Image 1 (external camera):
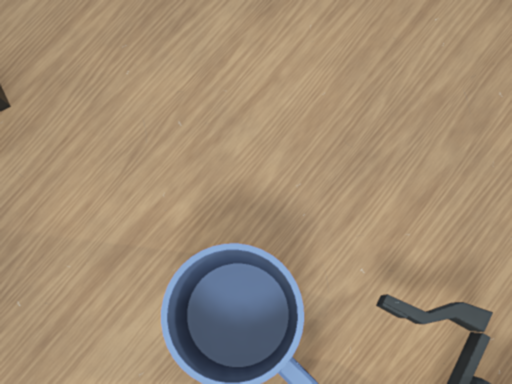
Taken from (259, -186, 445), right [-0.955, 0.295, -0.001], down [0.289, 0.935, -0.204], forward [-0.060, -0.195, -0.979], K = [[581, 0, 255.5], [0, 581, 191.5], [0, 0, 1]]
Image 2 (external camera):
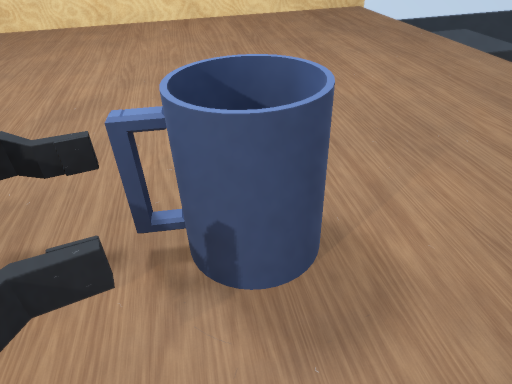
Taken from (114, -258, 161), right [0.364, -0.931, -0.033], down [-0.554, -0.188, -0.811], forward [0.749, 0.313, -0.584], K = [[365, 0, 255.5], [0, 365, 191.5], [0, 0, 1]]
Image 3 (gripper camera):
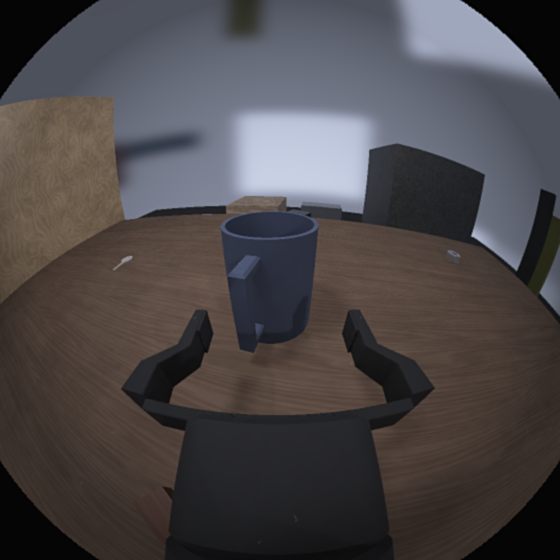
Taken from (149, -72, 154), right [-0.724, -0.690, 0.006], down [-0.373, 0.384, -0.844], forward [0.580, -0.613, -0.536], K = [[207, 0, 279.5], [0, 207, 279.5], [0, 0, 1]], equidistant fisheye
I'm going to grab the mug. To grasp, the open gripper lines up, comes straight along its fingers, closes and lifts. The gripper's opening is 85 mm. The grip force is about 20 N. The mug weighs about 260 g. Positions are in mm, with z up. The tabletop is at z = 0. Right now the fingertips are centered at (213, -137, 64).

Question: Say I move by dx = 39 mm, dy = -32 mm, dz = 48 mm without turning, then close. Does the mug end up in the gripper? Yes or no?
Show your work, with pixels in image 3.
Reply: Open fingertips: (211, 224) and (329, 223)
Their height above the table: 112 mm
Way in: clear.
The fingers overlap it by 13 mm from their tips.
They meet a corner or a slope.
That's too steep for friction to hold.
Answer: No

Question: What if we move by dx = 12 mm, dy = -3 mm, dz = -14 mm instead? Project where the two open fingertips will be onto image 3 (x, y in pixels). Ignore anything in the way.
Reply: (209, 326) and (328, 327)

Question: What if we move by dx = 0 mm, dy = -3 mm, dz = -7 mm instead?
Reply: (217, 327) and (345, 326)

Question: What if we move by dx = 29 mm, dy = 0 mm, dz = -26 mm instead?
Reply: (199, 327) and (306, 328)

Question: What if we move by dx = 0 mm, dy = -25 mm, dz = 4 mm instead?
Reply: (240, 300) and (362, 299)

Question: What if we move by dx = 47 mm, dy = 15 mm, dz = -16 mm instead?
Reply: (170, 314) and (275, 318)

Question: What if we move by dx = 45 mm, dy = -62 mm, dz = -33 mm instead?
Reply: (246, 293) and (329, 293)

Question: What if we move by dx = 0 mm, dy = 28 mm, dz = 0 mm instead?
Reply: (173, 343) and (320, 347)
